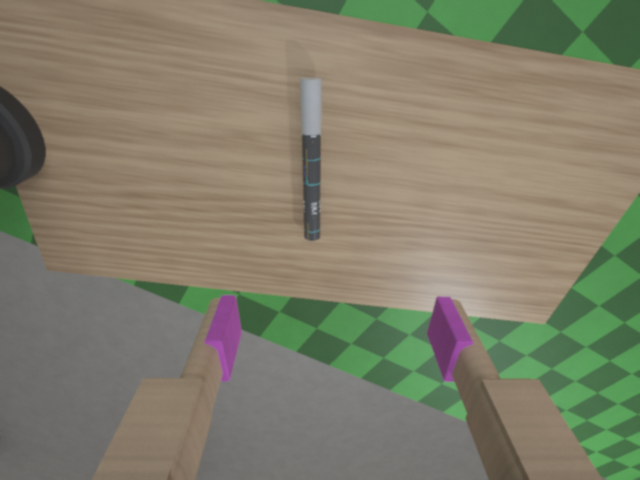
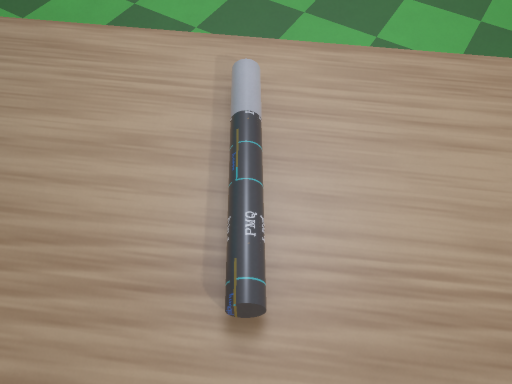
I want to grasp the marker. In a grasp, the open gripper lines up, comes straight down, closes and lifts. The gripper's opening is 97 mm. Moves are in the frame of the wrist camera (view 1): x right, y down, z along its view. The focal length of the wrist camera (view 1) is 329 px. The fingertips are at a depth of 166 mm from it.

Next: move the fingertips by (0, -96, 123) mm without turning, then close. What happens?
It's held firmly, and lifts cleanly.

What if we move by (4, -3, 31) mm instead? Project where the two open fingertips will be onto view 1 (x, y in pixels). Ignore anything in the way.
(258, 297) and (419, 297)

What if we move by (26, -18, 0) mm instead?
(290, 280) and (482, 281)
